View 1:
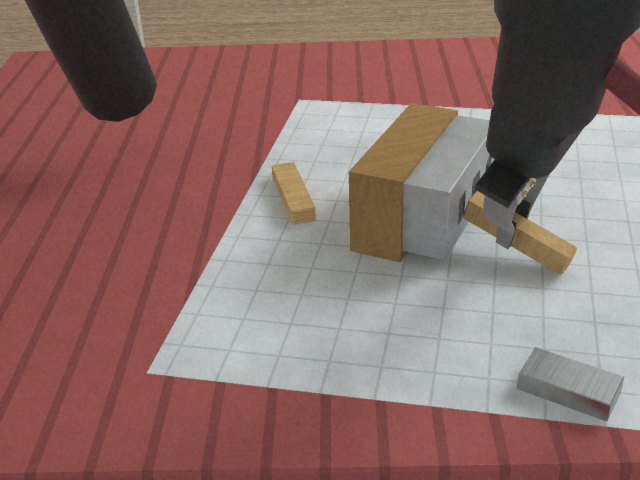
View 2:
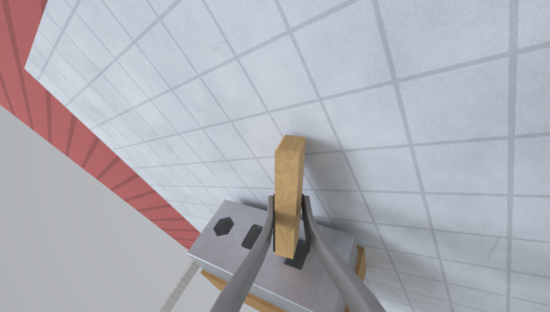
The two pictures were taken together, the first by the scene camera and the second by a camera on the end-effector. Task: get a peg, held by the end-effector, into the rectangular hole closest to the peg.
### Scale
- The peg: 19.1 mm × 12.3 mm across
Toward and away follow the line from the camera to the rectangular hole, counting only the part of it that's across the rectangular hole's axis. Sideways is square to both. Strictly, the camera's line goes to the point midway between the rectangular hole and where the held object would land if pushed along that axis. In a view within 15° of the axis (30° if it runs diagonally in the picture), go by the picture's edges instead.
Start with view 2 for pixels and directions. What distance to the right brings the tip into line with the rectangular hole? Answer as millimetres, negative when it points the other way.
5
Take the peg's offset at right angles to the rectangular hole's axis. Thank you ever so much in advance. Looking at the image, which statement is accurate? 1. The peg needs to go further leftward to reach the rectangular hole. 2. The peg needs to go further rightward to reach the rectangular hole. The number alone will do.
2
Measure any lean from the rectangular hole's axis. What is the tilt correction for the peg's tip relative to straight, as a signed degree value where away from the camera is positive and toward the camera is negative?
+4°
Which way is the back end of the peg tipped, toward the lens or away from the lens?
Away from the lens
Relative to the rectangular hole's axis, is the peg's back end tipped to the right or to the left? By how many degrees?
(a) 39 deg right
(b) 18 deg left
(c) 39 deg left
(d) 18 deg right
d
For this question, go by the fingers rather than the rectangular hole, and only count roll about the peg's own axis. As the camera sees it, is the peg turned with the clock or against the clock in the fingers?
with
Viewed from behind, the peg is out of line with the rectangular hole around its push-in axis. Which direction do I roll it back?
Clockwise
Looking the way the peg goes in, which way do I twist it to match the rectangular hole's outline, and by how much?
Clockwise, 12°
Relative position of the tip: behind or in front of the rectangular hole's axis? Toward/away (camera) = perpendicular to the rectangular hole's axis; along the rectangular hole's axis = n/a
behind
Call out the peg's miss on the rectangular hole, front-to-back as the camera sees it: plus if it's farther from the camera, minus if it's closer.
+6 mm
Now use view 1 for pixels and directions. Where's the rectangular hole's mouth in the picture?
(461, 207)
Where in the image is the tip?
(469, 203)
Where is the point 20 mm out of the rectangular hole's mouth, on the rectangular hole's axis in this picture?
(489, 213)
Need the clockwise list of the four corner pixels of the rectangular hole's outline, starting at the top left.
(465, 191), (463, 215), (458, 224), (459, 200)
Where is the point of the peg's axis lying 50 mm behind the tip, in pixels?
(531, 239)
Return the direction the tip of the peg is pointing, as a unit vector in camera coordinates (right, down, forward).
[-0.80, -0.51, 0.32]
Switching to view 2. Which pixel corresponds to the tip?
(287, 246)
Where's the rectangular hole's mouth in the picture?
(298, 252)
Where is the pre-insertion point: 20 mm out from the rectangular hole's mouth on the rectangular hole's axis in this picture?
(291, 236)
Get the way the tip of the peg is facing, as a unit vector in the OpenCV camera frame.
[0.00, 0.86, 0.51]
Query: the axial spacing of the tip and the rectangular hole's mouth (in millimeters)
3 mm
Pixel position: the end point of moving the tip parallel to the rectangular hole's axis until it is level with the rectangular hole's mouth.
(288, 248)
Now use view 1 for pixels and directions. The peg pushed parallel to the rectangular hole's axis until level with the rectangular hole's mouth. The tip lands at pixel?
(465, 203)
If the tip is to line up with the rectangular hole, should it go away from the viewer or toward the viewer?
toward
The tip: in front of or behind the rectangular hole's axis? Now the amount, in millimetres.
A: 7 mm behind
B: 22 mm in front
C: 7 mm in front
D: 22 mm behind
A
